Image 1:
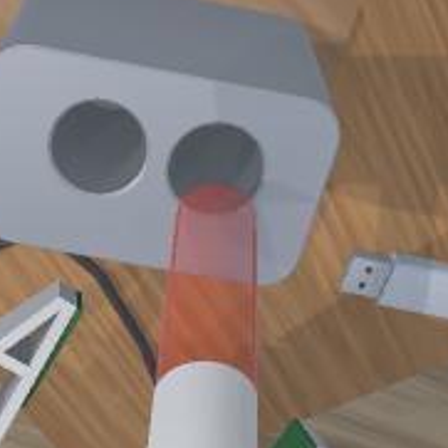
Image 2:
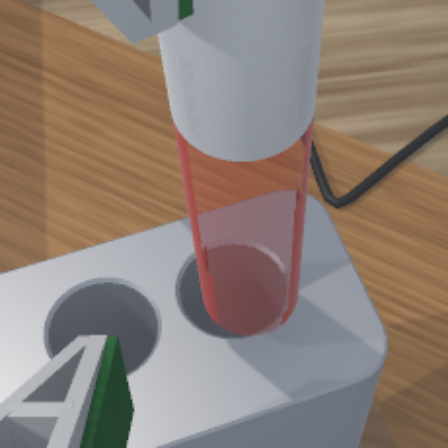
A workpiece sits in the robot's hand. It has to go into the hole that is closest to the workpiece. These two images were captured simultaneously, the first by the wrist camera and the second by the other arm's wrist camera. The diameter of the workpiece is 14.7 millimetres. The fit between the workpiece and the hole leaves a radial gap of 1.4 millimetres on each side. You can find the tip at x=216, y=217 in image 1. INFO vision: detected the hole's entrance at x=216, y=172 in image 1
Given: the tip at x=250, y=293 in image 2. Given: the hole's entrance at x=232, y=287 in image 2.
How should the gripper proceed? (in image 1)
Swing the workpiece's back end 4° to the right and 4° nearer to the camera, pivoting on its tip. Move the workpiece 6 mm nearer to the camera. Then guide it straight in.

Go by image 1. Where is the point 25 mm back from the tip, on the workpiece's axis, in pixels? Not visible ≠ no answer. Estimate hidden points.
x=211, y=298

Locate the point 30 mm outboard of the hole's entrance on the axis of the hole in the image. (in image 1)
x=221, y=252

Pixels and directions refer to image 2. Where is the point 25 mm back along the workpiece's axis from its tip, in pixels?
x=247, y=215

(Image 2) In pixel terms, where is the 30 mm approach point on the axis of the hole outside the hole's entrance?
x=227, y=177

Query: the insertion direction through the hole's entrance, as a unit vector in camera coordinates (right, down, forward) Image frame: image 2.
[0.01, 0.50, 0.86]

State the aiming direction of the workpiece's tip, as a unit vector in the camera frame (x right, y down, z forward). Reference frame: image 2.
[0.02, 0.42, 0.91]

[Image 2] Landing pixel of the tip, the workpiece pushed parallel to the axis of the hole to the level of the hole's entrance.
x=250, y=313

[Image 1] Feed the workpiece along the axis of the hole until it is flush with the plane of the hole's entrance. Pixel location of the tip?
x=215, y=200

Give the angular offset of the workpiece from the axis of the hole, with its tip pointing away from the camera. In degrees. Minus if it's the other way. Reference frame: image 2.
+5

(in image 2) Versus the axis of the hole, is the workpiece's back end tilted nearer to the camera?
Yes

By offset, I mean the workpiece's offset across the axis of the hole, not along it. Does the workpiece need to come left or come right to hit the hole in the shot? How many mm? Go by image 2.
Left, 3 mm

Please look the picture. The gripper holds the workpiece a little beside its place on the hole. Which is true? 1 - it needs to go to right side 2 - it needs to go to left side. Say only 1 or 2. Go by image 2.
2
